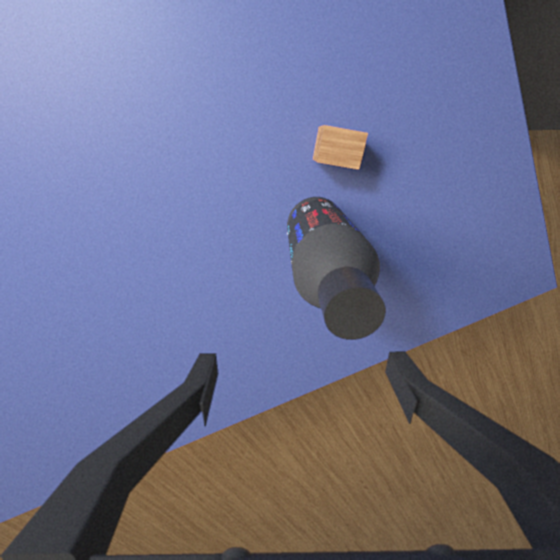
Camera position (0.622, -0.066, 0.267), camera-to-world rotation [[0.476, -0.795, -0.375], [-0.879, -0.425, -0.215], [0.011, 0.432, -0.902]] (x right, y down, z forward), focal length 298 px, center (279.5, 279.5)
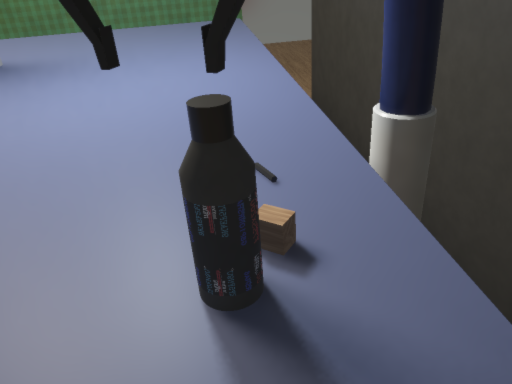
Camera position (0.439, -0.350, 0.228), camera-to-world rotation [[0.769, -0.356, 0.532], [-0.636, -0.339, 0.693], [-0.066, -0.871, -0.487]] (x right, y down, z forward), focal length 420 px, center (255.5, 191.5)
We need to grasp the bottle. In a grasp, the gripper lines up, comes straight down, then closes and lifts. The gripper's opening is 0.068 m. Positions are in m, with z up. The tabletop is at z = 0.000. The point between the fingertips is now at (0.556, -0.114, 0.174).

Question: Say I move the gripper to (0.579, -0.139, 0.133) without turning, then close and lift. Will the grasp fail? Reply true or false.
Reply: false

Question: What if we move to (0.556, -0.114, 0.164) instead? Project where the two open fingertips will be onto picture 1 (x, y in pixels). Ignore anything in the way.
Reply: (221, 348) and (379, 347)

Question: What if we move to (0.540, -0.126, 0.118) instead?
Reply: (242, 324) and (356, 323)

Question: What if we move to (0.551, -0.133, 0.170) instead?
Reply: (254, 381) and (411, 379)
